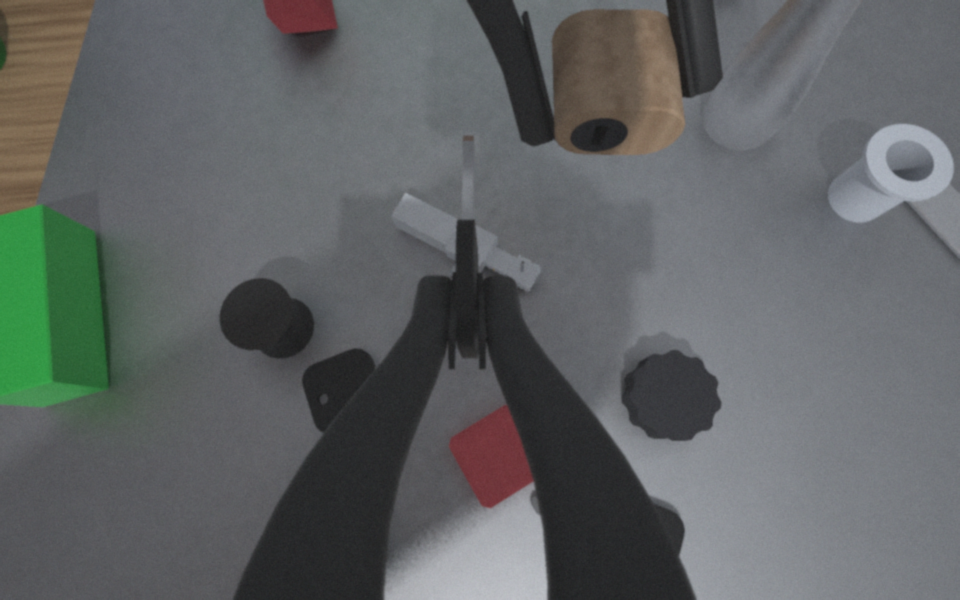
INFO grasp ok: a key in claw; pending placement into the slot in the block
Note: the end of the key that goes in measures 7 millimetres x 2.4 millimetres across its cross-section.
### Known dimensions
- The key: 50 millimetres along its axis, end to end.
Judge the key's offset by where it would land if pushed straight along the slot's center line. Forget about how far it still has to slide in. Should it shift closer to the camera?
No

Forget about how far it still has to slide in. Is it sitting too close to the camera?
Yes

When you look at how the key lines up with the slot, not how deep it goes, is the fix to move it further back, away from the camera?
Yes

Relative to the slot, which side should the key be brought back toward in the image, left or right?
Right

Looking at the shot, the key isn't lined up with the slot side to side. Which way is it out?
Left

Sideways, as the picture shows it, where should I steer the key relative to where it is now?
Further right

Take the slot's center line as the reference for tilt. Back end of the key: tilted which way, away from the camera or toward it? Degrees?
Away from the camera, 2°

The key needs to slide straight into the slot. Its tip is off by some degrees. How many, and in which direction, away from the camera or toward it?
2 degrees, toward the camera.
